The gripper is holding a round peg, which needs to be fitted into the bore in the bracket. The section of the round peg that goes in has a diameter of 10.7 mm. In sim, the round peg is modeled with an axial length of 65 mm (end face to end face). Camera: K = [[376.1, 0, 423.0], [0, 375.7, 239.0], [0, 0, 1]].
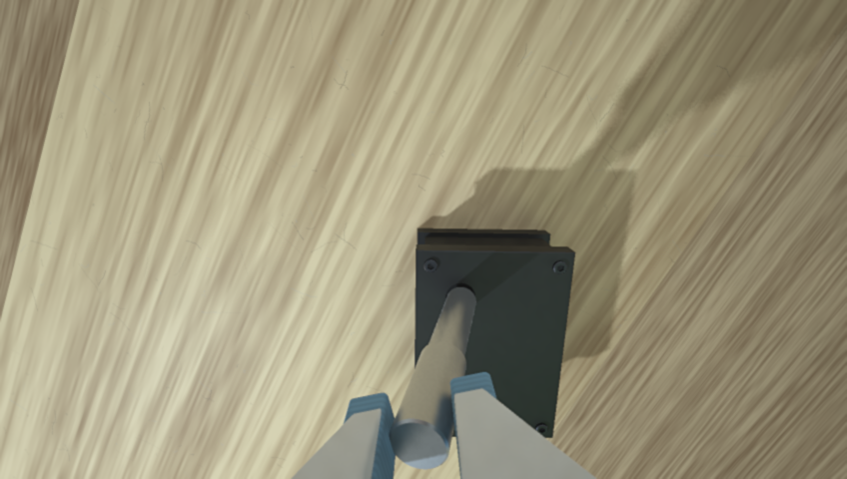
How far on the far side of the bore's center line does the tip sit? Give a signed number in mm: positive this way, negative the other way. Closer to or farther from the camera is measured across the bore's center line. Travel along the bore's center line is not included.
0.0
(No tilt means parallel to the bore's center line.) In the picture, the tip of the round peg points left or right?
right
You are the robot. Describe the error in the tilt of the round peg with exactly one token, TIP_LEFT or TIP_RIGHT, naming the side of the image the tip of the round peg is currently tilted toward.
TIP_RIGHT
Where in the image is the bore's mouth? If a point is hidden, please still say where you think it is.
(460, 296)
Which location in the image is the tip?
(461, 300)
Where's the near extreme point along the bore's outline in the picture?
(457, 283)
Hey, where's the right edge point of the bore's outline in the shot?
(475, 293)
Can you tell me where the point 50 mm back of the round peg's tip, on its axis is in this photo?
(433, 394)
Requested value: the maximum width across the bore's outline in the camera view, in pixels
30 px
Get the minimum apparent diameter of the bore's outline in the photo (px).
27 px
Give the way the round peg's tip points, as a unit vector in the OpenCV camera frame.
[0.23, -0.30, 0.93]
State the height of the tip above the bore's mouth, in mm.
3.4 mm
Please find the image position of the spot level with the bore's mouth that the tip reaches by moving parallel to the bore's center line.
(460, 296)
